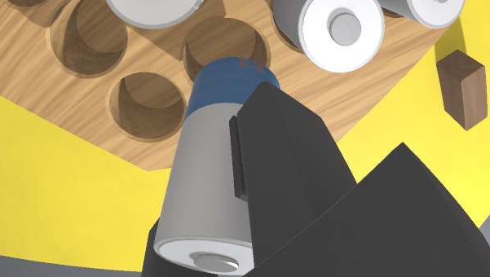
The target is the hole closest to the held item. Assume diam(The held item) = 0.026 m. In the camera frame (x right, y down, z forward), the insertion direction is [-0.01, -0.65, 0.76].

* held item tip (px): (236, 92)
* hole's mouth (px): (225, 59)
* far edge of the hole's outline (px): (233, 96)
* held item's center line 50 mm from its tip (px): (216, 260)
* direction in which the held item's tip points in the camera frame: [0.13, -0.82, 0.55]
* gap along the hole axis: 16.5 mm
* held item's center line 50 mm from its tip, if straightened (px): (263, 228)
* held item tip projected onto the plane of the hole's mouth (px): (232, 72)
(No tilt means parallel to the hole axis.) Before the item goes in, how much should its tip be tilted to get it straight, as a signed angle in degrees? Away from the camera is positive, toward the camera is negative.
+14°
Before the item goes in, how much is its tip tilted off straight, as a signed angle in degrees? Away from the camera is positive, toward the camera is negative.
-14°
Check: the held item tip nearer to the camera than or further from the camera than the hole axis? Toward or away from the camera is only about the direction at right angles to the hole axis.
further
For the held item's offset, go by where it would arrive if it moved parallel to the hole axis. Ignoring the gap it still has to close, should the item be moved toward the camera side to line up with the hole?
Yes
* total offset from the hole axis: 5.2 mm
